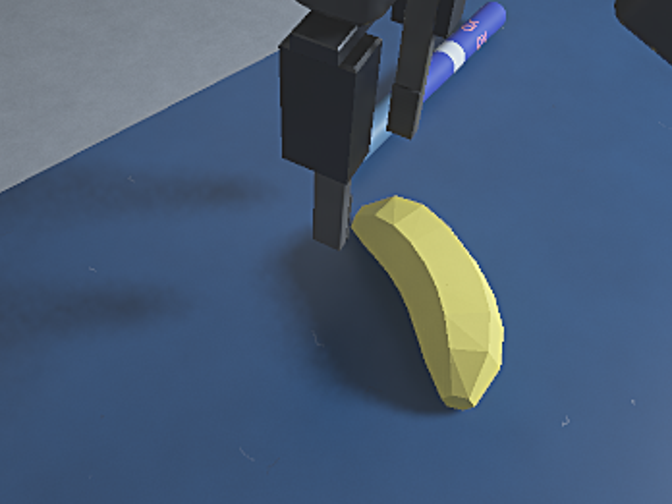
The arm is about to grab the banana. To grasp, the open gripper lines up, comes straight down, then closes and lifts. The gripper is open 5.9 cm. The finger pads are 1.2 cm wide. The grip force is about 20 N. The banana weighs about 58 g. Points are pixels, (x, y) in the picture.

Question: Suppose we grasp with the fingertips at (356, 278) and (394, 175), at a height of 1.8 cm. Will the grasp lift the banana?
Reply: No
